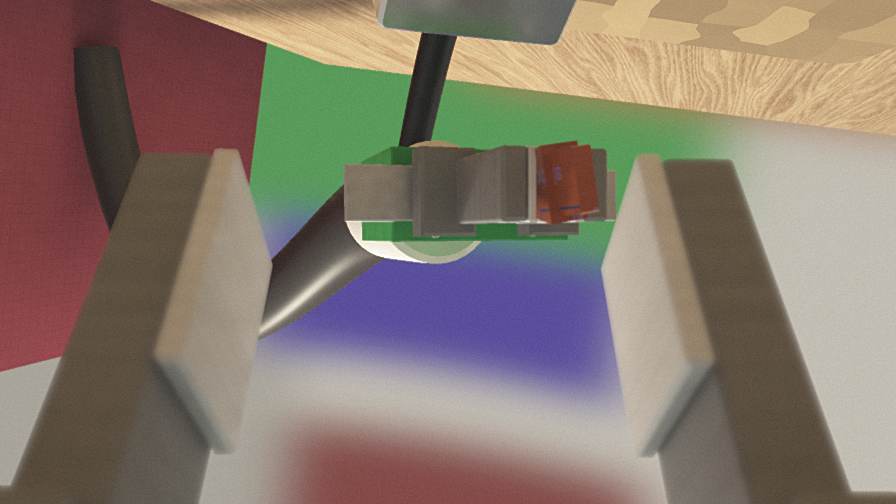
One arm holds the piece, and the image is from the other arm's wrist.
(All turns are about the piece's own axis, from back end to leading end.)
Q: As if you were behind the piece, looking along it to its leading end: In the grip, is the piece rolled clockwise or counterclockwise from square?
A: Clockwise
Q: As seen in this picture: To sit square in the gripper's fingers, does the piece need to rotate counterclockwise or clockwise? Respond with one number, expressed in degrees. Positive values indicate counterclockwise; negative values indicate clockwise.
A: -9.0
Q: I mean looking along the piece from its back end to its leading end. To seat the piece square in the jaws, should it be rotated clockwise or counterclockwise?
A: Counterclockwise
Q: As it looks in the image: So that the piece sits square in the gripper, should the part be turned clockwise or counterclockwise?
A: Clockwise
